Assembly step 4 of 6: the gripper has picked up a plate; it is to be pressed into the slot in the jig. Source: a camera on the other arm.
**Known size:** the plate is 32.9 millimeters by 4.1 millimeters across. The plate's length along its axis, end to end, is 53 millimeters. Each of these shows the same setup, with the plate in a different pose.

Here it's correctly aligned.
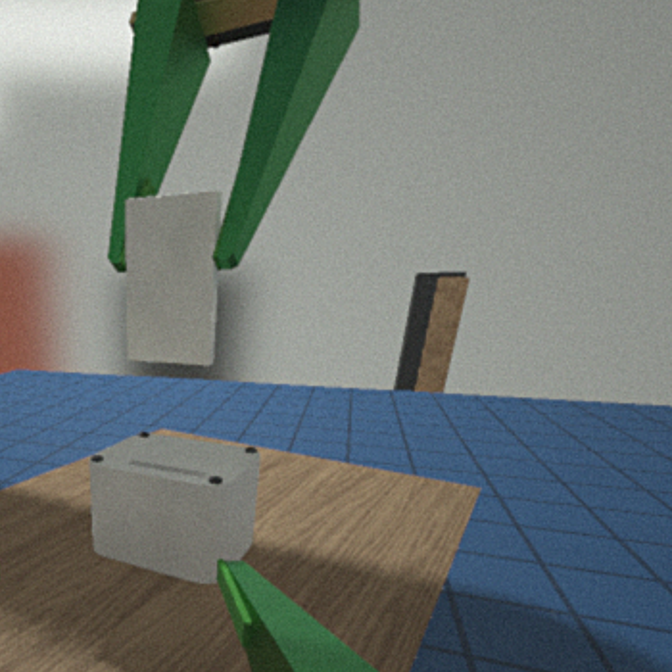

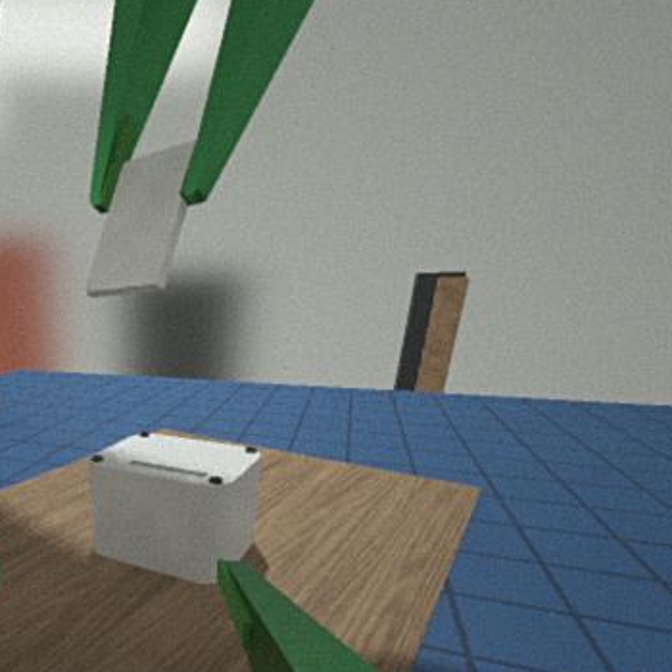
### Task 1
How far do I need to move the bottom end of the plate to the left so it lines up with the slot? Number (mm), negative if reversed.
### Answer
-16.9
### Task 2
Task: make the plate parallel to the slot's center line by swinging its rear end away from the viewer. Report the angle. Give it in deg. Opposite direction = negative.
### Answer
-29

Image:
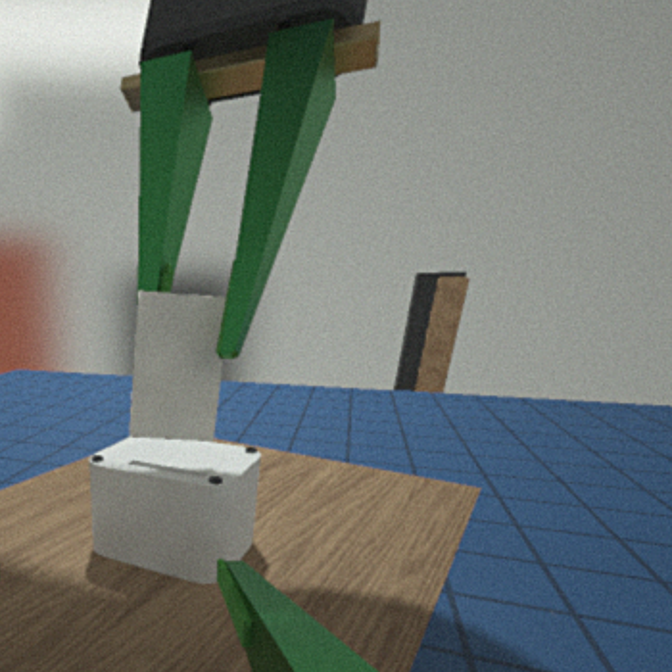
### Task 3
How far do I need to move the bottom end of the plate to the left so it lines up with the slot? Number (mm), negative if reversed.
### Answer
1.3
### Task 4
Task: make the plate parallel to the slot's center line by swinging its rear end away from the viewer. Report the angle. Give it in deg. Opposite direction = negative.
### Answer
-5
